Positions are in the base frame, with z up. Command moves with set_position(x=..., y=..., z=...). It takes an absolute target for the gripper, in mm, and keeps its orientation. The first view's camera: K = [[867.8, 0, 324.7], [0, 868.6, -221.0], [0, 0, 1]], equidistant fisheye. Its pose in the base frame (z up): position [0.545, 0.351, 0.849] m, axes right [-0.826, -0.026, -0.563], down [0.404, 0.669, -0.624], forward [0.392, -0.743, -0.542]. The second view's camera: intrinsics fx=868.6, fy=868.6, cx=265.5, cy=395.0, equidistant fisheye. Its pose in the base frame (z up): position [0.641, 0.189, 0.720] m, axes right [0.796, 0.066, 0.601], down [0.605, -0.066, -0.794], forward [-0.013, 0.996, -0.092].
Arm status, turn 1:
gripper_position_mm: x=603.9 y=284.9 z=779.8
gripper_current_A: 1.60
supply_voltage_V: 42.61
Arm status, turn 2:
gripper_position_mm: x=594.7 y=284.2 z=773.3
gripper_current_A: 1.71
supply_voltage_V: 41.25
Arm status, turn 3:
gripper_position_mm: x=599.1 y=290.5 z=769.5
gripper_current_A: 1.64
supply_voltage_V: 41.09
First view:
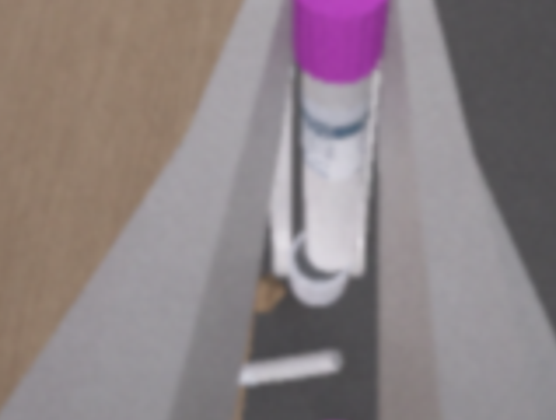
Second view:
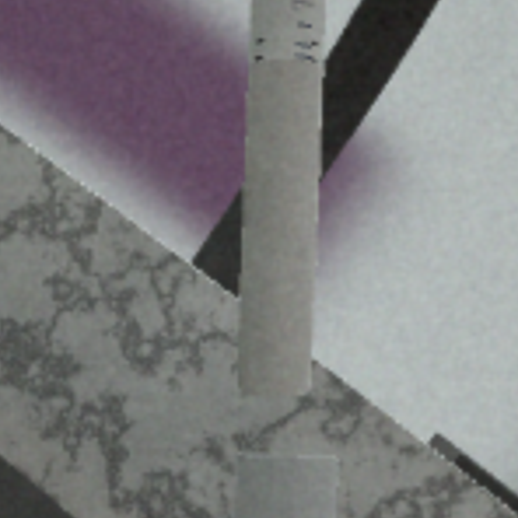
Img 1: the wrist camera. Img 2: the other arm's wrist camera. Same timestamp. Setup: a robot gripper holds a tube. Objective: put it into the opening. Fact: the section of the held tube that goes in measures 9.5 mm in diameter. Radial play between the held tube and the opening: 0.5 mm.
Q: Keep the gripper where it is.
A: set_position(x=599.1, y=290.5, z=769.5)
